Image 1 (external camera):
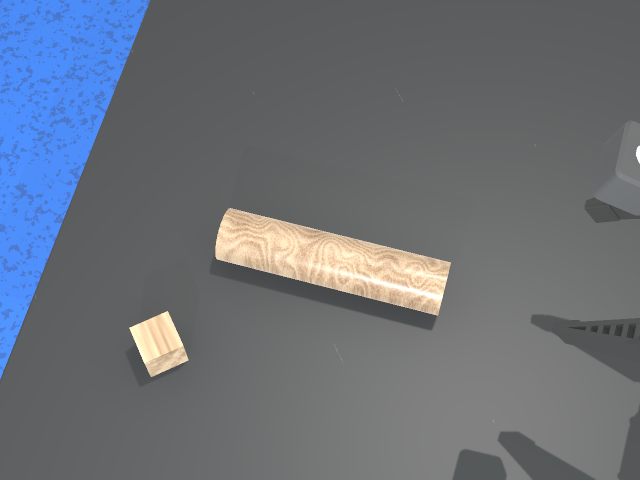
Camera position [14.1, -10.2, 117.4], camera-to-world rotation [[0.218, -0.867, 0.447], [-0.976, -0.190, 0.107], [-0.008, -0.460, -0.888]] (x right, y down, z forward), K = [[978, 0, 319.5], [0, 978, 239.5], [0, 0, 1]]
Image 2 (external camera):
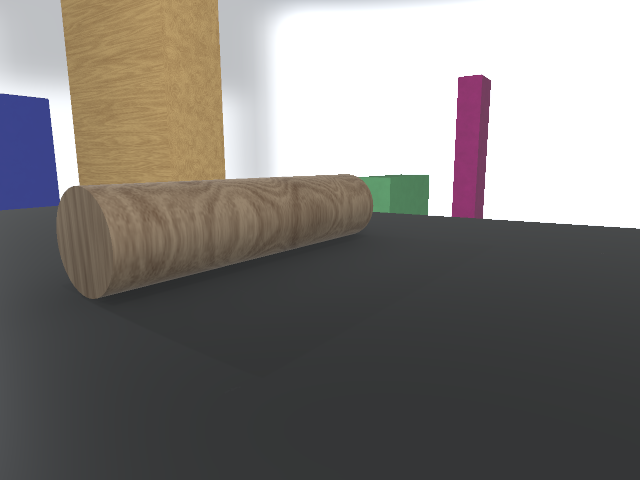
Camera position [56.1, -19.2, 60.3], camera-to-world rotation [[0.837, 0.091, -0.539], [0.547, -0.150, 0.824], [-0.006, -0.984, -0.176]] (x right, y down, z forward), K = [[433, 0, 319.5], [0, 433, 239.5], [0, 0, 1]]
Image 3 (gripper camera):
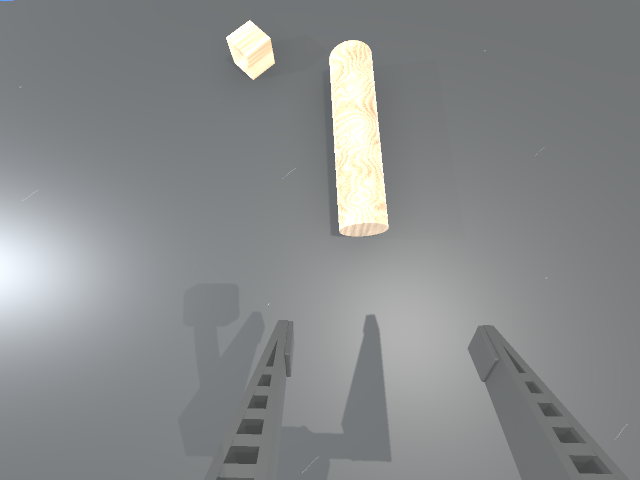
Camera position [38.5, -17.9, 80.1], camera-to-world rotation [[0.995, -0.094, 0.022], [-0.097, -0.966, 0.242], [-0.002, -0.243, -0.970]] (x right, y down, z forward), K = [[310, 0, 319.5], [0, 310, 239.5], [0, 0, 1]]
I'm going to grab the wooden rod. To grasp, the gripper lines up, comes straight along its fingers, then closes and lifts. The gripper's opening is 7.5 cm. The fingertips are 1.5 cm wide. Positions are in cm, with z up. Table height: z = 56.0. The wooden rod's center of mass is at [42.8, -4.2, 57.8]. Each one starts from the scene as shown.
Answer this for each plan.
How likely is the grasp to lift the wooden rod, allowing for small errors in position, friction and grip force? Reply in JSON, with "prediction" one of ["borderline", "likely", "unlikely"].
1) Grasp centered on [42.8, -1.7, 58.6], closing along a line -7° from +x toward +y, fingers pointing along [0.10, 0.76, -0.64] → {"prediction": "likely"}
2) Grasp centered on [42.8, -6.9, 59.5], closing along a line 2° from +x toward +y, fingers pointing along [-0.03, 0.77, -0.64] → {"prediction": "borderline"}
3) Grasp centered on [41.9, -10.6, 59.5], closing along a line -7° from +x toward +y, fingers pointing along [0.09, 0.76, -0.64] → {"prediction": "unlikely"}
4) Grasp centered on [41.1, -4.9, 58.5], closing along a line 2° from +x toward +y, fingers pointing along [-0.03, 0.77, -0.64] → {"prediction": "likely"}
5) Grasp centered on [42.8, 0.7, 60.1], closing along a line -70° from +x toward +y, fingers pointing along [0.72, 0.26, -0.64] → {"prediction": "unlikely"}
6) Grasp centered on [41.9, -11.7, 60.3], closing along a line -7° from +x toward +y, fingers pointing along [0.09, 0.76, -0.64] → {"prediction": "unlikely"}
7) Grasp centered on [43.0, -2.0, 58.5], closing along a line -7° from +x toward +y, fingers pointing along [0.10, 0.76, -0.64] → {"prediction": "likely"}
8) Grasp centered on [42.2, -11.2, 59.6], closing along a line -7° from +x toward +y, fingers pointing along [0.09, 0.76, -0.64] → {"prediction": "unlikely"}
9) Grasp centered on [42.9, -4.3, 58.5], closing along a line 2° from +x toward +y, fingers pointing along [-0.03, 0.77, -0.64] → {"prediction": "likely"}
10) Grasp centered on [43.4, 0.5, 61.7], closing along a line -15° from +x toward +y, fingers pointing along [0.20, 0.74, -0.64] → {"prediction": "unlikely"}
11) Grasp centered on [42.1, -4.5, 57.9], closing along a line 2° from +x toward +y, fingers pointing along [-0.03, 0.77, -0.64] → {"prediction": "likely"}
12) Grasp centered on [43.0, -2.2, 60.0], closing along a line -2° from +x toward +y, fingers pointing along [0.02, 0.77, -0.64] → {"prediction": "unlikely"}
